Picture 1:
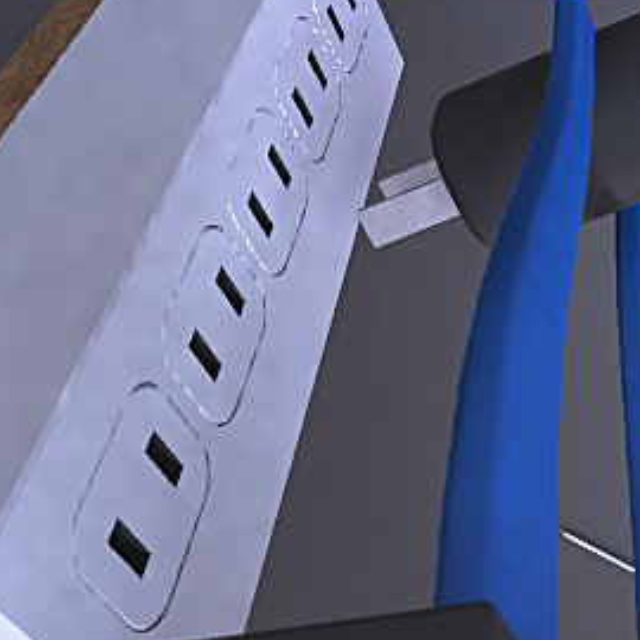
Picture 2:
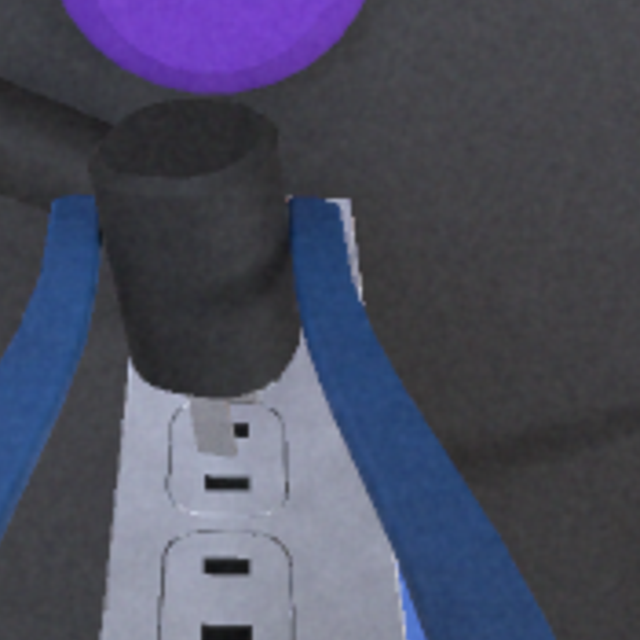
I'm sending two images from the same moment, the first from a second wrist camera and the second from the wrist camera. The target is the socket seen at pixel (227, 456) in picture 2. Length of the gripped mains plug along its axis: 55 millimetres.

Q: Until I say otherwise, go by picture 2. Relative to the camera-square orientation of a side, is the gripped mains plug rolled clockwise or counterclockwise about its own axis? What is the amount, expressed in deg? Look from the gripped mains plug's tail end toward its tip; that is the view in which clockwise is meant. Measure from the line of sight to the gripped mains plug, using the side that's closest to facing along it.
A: Clockwise, 26°

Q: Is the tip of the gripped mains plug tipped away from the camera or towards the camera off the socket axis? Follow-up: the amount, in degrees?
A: Towards, 4°

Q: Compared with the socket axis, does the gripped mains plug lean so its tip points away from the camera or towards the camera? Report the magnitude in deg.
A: Towards, 4°

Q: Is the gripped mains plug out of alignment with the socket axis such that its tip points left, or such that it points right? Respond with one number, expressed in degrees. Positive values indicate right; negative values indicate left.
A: 10

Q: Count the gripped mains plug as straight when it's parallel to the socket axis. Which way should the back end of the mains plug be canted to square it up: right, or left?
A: It should be canted right.

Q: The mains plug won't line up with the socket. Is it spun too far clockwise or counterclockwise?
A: It's spun 19° too far clockwise.

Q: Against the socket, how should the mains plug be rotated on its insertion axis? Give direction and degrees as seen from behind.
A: Anticlockwise 19°

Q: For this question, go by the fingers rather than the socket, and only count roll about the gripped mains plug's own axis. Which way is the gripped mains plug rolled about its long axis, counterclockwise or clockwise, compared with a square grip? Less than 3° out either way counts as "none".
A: Clockwise

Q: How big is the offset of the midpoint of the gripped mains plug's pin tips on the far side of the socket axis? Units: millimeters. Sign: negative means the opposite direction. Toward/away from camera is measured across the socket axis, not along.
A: -12

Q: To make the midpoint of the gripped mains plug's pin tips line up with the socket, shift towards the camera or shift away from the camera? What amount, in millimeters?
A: Away, 12 mm
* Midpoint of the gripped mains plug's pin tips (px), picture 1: (376, 213)
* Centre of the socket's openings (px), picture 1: (270, 190)
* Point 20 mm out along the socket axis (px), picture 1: (379, 168)
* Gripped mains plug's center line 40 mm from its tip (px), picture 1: (604, 121)
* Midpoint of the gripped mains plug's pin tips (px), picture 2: (231, 426)
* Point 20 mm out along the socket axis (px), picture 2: (231, 380)
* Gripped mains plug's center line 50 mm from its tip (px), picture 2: (186, 168)
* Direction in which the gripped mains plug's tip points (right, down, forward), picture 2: [0.14, 0.83, 0.55]
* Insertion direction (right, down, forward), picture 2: [-0.02, 0.78, 0.62]
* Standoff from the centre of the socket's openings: 22 mm
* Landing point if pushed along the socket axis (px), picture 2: (226, 508)
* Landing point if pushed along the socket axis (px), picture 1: (251, 237)

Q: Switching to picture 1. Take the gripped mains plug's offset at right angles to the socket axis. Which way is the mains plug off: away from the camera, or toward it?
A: toward

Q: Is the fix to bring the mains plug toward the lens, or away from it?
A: Away from the lens, 10 mm.
